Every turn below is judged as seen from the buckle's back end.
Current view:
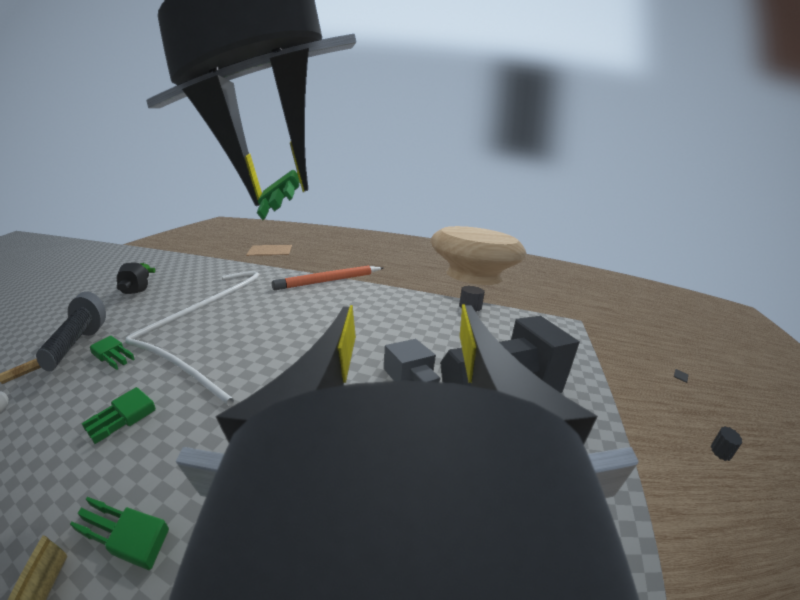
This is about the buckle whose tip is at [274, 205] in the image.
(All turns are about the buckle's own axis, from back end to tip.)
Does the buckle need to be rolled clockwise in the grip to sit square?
no
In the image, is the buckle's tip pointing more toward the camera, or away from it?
toward
